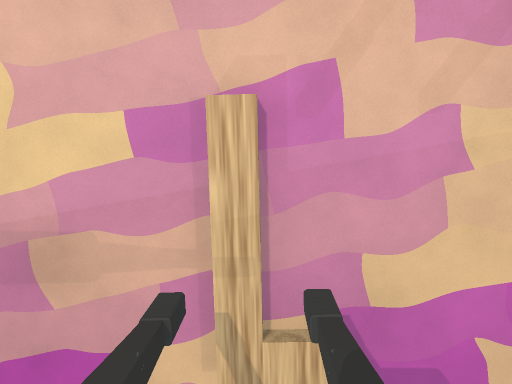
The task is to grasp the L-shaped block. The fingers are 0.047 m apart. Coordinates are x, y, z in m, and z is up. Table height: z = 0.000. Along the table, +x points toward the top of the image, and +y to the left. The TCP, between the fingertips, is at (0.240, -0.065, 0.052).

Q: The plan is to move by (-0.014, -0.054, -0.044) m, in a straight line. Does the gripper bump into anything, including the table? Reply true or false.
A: false

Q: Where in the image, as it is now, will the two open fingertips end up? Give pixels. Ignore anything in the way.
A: (307, 293) and (399, 291)

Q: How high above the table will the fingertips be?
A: 0.008 m
